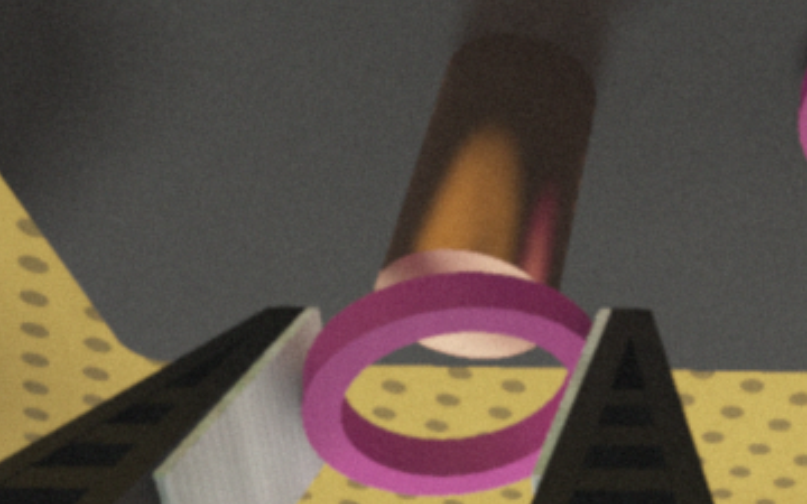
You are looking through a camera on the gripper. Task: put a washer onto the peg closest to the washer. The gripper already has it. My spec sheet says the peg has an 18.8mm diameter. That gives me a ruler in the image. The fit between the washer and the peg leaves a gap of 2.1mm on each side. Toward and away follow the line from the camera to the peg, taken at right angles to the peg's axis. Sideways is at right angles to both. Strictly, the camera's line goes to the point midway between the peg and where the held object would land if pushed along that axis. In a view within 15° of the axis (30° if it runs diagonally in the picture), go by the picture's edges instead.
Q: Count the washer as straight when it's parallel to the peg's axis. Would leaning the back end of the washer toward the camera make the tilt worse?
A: Yes

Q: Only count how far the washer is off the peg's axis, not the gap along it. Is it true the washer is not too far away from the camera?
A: No

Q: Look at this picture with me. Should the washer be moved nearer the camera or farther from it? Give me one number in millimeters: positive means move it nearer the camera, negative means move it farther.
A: +2 mm

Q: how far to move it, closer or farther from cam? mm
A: closer, 2 mm

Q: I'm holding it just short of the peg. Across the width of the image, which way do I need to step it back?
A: To the left.

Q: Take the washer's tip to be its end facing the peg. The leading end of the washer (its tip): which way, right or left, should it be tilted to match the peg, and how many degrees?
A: Right, 14°

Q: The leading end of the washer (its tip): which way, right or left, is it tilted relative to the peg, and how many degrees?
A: Left, 14°
